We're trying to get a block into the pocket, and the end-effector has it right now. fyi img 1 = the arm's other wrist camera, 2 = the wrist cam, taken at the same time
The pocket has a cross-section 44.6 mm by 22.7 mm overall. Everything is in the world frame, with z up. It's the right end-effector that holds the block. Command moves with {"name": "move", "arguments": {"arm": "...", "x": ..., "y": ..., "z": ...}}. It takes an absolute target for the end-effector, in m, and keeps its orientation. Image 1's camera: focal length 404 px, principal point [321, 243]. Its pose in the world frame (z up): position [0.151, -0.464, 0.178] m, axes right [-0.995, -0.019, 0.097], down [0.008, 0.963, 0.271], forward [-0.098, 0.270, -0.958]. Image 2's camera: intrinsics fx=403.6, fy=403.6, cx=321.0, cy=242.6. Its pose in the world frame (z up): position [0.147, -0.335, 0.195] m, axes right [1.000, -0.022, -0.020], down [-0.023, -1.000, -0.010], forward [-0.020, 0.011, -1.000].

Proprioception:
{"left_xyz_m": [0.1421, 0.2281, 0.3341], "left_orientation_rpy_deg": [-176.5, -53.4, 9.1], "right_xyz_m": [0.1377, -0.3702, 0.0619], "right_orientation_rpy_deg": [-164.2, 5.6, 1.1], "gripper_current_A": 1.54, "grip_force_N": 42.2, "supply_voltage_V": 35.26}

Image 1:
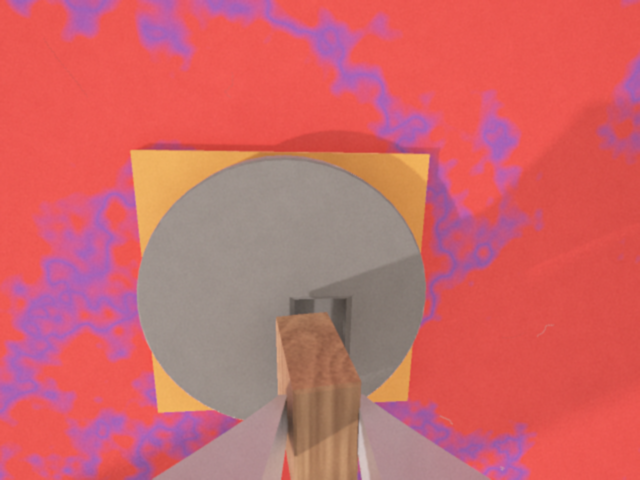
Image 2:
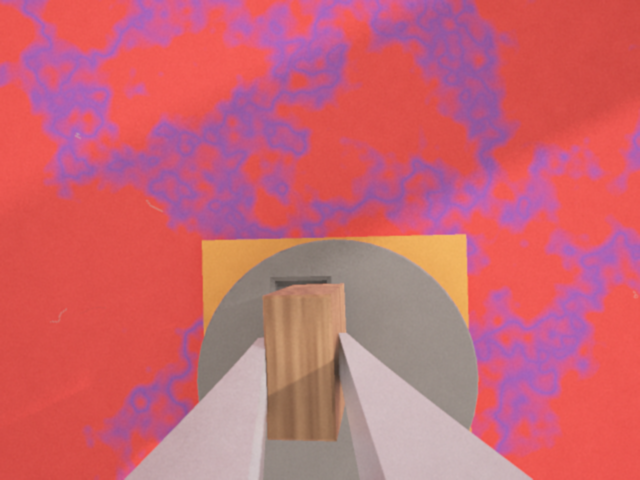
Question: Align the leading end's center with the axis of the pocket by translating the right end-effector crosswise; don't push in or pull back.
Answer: {"name": "move", "arguments": {"arm": "right", "x": 0.1292, "y": -0.3704, "z": 0.0619}}
